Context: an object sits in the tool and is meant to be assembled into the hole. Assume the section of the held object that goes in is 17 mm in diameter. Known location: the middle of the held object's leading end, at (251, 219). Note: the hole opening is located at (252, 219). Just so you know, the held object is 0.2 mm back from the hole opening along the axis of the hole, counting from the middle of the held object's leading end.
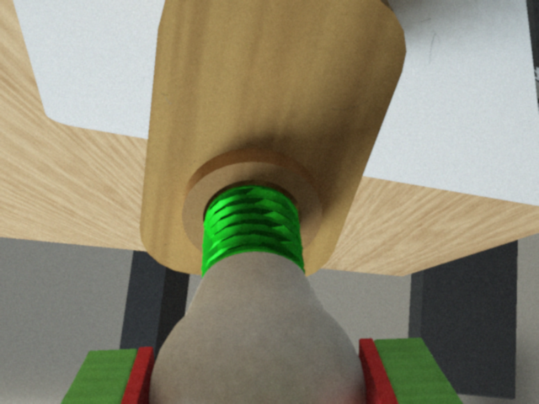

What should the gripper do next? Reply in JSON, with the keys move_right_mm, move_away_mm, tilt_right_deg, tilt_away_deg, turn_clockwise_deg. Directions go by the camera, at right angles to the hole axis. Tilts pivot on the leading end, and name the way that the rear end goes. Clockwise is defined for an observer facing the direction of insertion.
{"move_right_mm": 0.2, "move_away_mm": 0.1, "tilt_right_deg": 0, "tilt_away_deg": 0, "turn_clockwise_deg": 0}
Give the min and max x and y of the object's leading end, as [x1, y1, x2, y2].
[208, 185, 294, 250]
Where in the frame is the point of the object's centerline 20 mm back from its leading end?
(254, 305)
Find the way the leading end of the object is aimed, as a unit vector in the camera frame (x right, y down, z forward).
[-0.05, -0.63, 0.77]
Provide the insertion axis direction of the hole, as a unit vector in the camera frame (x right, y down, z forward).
[-0.04, -0.63, 0.77]
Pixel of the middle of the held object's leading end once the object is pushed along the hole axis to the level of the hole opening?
(251, 218)
